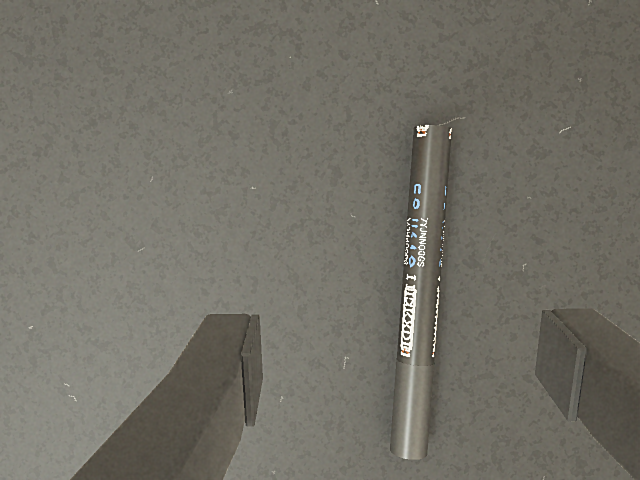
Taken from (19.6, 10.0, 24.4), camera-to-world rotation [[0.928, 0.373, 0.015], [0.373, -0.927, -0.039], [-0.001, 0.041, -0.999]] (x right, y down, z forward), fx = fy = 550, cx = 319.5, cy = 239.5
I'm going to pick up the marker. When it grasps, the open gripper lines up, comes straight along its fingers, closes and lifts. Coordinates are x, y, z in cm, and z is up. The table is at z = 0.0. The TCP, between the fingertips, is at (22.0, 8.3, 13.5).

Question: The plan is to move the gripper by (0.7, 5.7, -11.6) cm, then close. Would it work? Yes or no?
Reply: No
